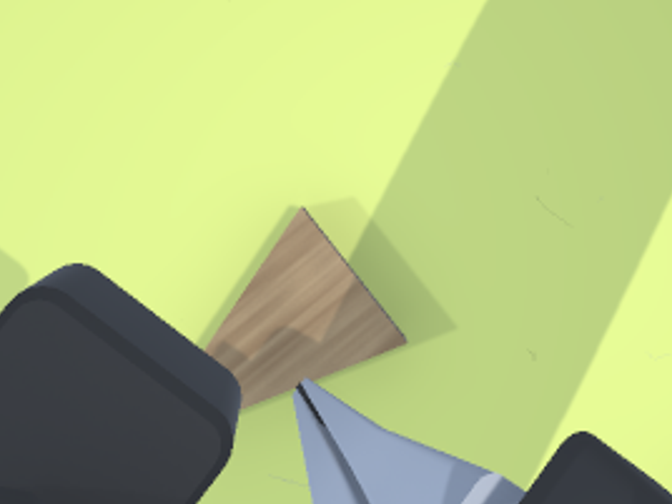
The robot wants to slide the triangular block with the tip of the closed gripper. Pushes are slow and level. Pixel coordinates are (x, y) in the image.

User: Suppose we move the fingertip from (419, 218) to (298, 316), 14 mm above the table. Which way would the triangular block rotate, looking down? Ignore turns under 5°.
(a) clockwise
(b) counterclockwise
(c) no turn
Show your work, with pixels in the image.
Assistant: In the image, it goes mostly left.
The center of mass is at (284, 329).
The push's line passes through the center of mass.
Pushing left, through the center of mass, slides it with almost no turn.
Answer: c
